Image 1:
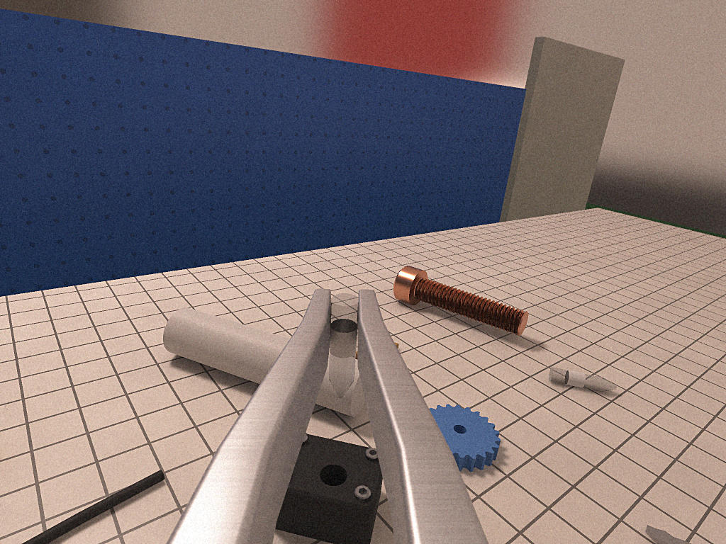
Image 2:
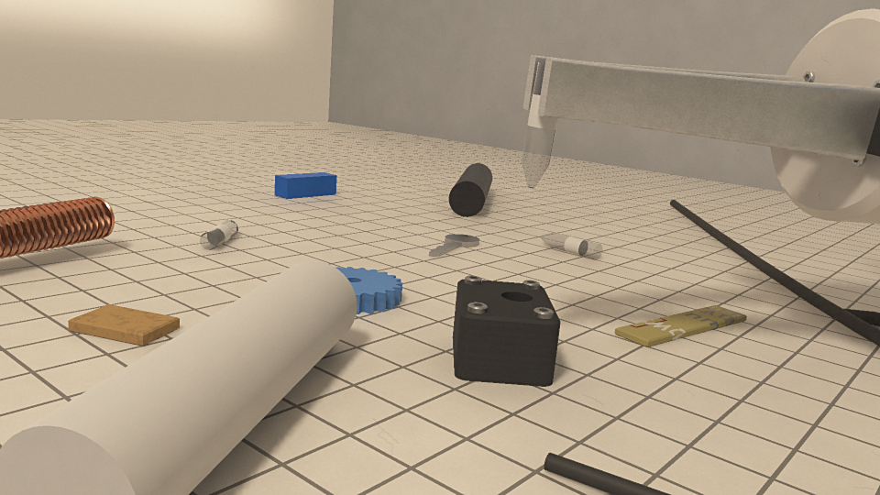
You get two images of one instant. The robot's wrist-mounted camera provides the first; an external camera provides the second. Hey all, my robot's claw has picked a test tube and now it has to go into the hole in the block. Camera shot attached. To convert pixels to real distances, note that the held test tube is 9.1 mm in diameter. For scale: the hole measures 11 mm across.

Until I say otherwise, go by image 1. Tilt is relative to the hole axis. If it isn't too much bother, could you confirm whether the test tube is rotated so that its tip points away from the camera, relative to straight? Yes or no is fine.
Yes
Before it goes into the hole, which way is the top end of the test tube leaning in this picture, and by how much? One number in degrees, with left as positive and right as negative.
2°
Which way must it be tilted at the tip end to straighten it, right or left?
left
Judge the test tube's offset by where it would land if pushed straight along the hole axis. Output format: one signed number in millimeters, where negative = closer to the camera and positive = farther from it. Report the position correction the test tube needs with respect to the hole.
1
